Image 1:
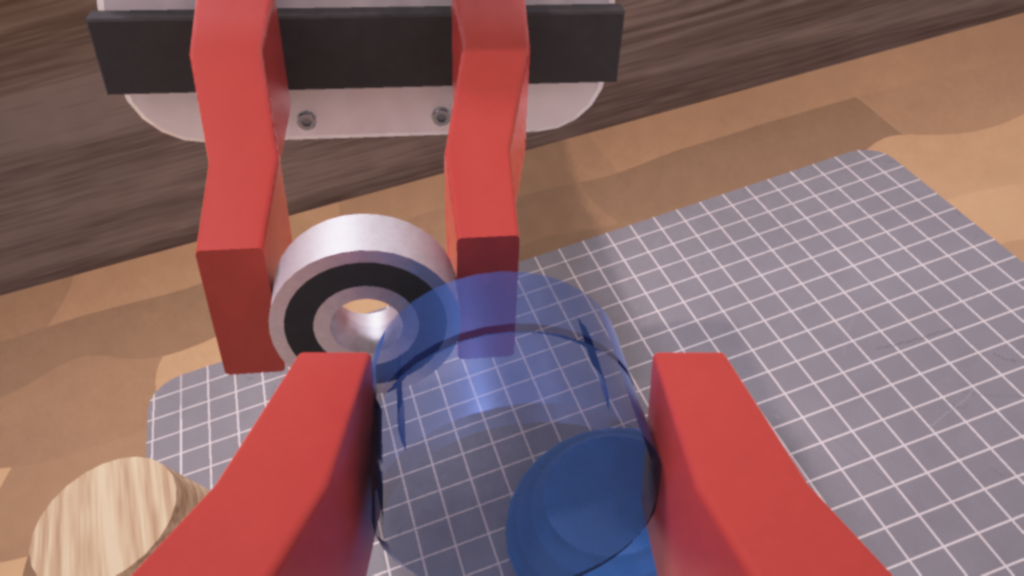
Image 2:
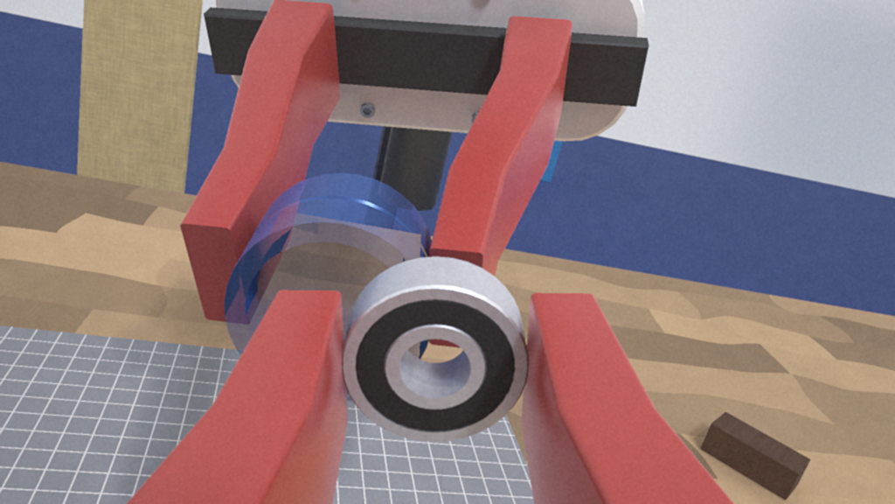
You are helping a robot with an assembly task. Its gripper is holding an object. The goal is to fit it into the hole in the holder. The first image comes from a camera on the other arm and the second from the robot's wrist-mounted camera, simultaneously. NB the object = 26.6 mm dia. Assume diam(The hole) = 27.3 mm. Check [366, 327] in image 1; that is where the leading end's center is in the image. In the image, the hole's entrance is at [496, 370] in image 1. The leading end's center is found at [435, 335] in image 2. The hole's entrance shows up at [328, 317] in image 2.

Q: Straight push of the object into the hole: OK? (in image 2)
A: No. Move the object 17.0 mm to the left and 4.6 mm away from the viewer. Then guide it straight in.
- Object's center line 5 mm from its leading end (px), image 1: [366, 304]
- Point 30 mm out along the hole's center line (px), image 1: [475, 244]
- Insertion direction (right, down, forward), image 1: [0.13, 0.62, -0.78]
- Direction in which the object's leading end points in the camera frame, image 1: [0.13, 0.62, -0.78]
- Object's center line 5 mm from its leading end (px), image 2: [435, 353]
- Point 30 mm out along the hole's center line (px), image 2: [295, 440]
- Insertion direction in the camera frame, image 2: [-0.01, -0.43, 0.90]
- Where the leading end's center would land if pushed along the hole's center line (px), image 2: [435, 307]
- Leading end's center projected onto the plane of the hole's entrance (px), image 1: [366, 368]
